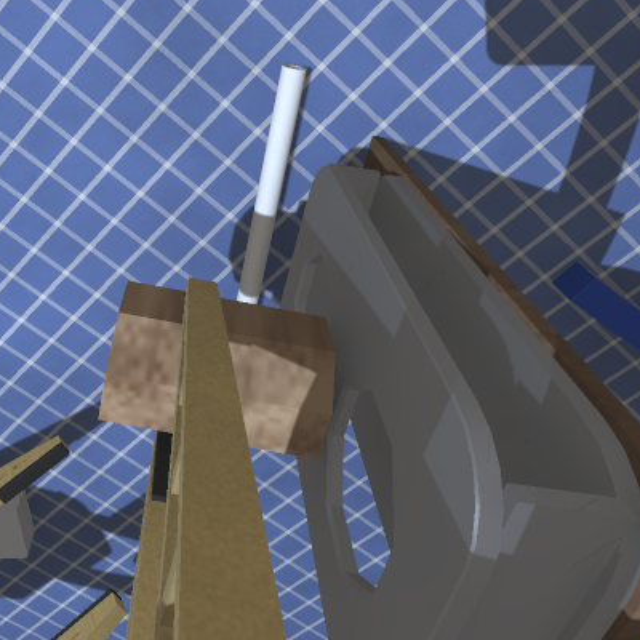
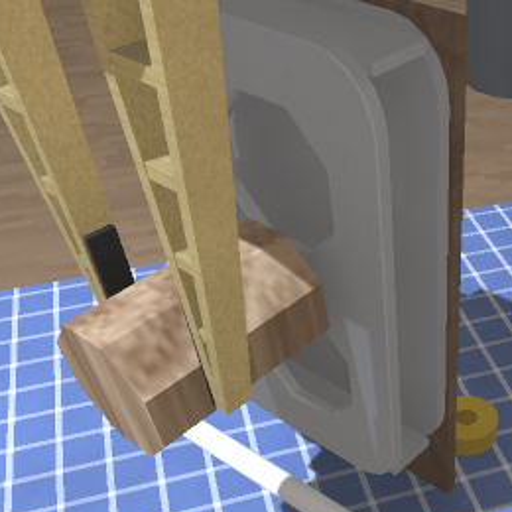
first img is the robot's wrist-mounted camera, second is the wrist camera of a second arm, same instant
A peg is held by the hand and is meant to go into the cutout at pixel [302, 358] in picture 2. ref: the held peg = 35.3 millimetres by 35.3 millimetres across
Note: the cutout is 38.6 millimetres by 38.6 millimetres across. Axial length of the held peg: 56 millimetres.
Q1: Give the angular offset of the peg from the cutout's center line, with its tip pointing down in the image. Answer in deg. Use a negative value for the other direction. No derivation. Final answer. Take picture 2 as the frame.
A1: -1
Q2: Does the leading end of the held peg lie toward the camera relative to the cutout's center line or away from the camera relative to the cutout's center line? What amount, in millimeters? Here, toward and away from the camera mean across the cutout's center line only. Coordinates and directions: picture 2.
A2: Toward, 22 mm
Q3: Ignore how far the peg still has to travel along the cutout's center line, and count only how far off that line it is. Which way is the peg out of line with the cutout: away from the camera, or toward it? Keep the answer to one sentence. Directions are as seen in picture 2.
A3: It is out of line toward the camera.
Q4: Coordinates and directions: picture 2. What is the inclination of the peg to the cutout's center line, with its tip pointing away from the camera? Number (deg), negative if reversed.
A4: -2
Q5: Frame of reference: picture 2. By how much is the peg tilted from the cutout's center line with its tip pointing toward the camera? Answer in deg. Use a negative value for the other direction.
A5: +2
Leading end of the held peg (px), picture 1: (313, 385)
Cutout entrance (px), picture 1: (309, 315)
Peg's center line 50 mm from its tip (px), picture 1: (135, 353)
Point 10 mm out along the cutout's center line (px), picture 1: (279, 311)
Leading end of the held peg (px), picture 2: (280, 283)
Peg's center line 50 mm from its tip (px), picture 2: (130, 381)
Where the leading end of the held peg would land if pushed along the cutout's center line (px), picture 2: (291, 276)
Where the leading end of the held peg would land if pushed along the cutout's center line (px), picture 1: (327, 387)
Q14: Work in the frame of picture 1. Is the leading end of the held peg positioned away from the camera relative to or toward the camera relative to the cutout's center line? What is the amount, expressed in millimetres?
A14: Toward, 23 mm
